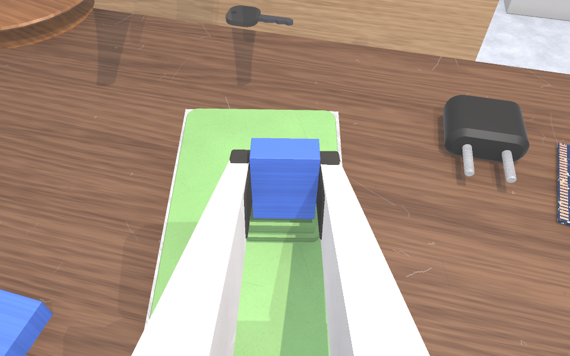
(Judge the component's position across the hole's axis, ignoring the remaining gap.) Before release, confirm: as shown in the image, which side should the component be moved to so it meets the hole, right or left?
Left
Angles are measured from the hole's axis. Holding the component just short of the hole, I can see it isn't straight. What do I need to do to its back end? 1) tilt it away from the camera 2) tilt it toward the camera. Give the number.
2
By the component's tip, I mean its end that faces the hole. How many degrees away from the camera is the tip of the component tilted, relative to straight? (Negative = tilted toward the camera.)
-10°
